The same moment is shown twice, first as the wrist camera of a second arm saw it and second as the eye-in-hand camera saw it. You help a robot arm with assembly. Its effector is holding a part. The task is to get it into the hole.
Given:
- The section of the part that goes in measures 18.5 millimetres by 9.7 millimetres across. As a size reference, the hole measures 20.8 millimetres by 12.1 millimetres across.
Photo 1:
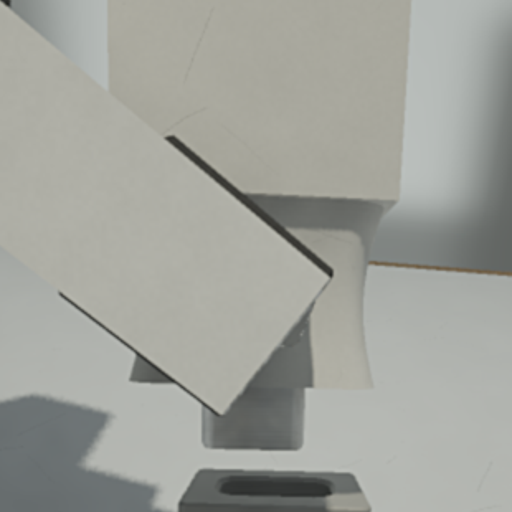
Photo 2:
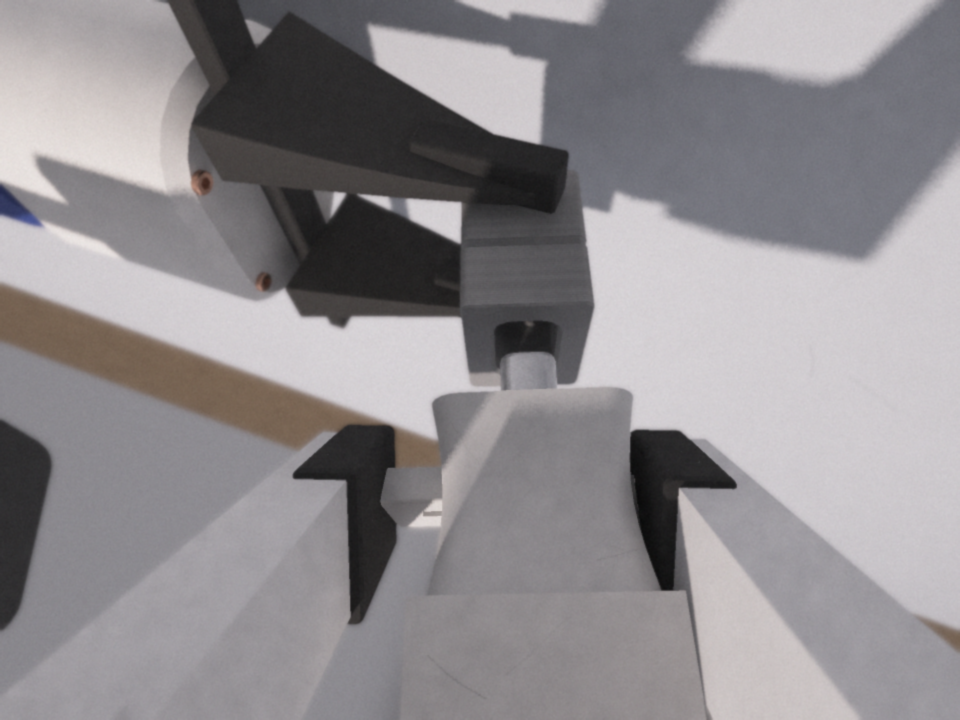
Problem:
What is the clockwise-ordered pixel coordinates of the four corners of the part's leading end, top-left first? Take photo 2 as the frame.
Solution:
(500, 353), (554, 351), (550, 394), (503, 396)
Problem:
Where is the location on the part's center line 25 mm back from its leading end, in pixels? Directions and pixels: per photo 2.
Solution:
(534, 509)
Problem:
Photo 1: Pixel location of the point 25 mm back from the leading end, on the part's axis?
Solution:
(256, 307)
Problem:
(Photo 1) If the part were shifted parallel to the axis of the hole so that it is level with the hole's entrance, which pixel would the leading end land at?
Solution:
(252, 485)
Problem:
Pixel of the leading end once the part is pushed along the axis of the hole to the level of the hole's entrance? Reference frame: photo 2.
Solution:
(525, 339)
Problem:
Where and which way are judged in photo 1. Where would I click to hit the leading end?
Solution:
(252, 444)
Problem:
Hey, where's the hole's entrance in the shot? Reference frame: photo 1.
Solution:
(275, 485)
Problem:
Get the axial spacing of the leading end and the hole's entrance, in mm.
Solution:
7.7
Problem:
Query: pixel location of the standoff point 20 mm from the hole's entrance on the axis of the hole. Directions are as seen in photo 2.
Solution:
(530, 446)
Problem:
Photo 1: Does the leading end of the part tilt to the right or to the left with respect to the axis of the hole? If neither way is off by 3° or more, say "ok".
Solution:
ok
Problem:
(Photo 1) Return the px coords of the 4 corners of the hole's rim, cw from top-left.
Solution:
(223, 475), (328, 478), (334, 496), (216, 493)
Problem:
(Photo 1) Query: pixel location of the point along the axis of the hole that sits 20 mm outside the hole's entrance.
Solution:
(279, 379)
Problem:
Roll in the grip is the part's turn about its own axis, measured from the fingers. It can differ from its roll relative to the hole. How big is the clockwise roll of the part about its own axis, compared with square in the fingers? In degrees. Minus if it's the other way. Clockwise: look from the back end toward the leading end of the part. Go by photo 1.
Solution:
-1
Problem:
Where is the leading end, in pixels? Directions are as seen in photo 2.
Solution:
(527, 375)
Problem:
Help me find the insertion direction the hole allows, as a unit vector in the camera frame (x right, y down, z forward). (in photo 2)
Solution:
[-0.01, -0.88, 0.48]
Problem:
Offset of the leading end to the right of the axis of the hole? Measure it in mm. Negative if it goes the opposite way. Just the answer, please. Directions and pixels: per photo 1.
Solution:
-4.5
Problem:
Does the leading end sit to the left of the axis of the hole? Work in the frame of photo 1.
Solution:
Yes
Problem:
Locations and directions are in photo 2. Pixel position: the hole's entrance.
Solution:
(525, 351)
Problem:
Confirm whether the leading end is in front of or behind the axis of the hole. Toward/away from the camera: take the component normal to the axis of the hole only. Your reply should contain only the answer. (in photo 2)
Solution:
In front
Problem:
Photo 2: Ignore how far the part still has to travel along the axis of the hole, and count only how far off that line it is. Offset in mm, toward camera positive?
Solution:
4.5 mm
